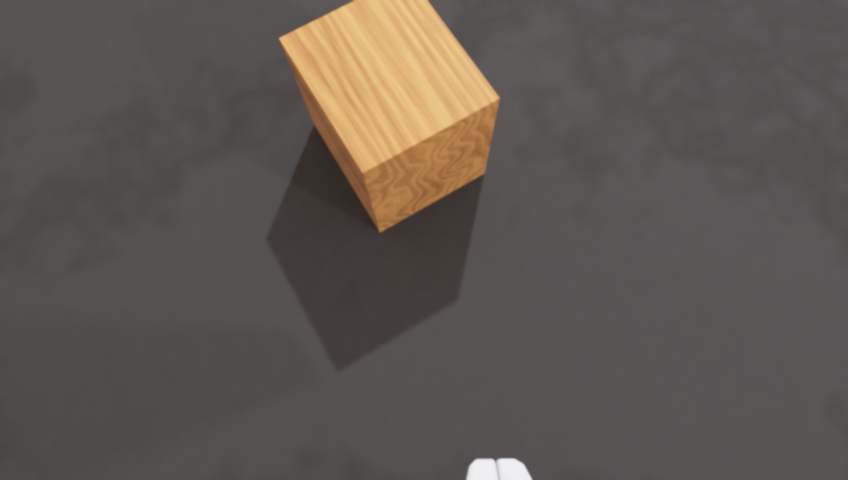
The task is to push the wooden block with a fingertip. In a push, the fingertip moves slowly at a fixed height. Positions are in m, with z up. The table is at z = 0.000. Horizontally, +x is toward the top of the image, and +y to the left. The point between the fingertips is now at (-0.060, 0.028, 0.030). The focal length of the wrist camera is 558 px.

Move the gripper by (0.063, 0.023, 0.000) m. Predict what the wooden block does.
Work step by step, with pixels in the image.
The push goes from (494, 474) to (369, 141).
In the image, it goes mostly up.
The center of mass is at (392, 113). Projected to the push's height, it's at (388, 83).
The push's line passes left of the center of mass.
Pushing up, left of the center of mass, turns it clockwise.
Answer: It slides, and turns clockwise by about 15° (seen from above).

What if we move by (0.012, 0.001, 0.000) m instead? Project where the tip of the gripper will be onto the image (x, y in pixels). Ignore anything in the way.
(483, 403)

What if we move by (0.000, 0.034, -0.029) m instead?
(325, 462)

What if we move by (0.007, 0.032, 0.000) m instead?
(307, 427)
